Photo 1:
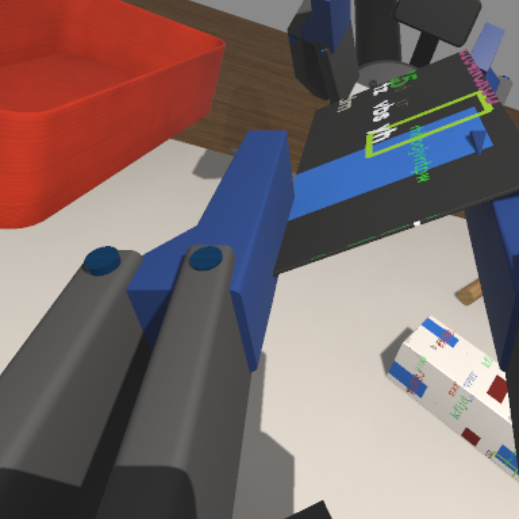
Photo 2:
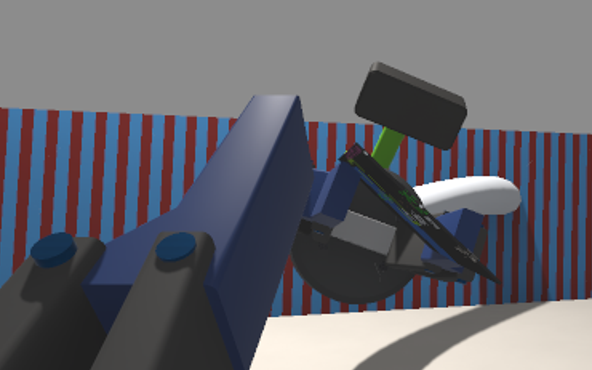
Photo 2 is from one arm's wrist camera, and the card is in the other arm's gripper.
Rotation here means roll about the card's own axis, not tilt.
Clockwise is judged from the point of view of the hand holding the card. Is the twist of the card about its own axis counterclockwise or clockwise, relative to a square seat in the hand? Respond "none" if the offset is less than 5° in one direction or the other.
Counterclockwise
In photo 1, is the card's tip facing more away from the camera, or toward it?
Away
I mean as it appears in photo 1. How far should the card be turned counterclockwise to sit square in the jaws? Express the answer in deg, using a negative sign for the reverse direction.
-23
